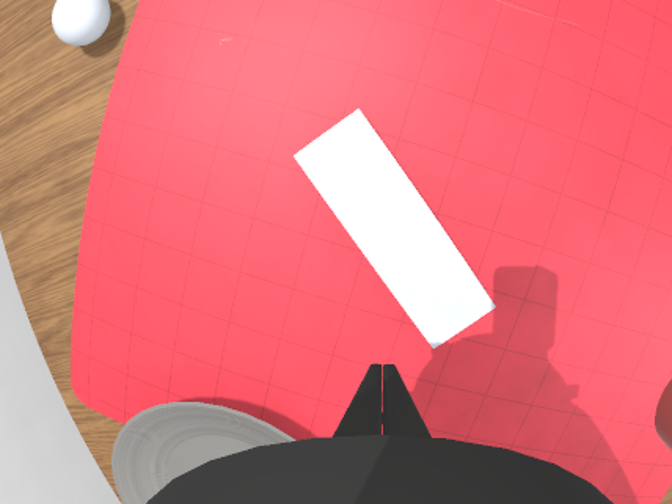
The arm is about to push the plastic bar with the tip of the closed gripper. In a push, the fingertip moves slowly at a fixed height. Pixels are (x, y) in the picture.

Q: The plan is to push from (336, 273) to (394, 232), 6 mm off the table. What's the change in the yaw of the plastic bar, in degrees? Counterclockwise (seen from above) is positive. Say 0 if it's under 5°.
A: 0

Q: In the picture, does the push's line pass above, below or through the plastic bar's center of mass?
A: Through it

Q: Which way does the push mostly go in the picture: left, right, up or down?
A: right
